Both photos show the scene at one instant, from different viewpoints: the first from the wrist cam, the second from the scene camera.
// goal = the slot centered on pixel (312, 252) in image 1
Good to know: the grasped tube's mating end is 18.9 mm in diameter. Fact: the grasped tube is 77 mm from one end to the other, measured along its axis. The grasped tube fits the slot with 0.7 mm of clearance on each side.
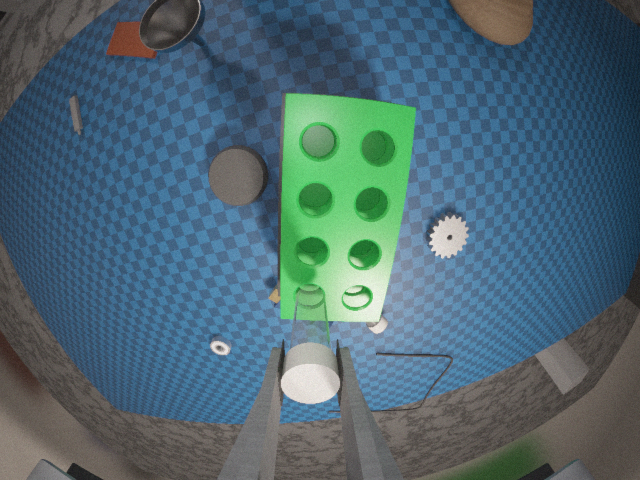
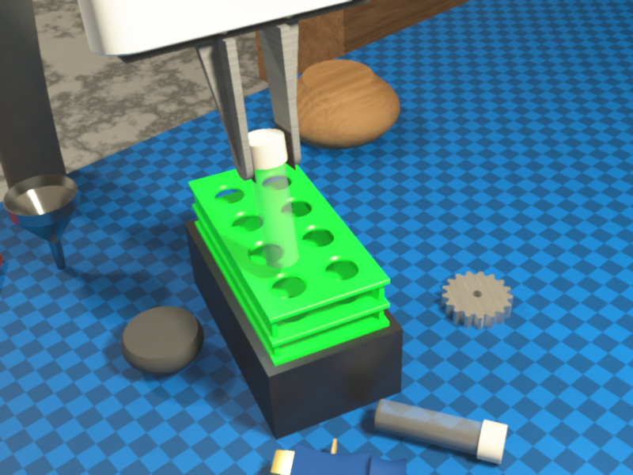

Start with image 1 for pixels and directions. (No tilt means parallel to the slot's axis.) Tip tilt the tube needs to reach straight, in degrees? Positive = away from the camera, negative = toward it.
-10°
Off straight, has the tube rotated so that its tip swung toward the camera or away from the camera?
Away from the camera
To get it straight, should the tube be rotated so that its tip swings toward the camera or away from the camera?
Toward the camera
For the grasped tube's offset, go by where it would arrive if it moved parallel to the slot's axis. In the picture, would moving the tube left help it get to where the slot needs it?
No
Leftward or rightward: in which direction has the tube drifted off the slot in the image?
Leftward
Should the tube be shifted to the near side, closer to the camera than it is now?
Yes
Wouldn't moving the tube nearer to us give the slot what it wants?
Yes
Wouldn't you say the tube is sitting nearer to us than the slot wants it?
No
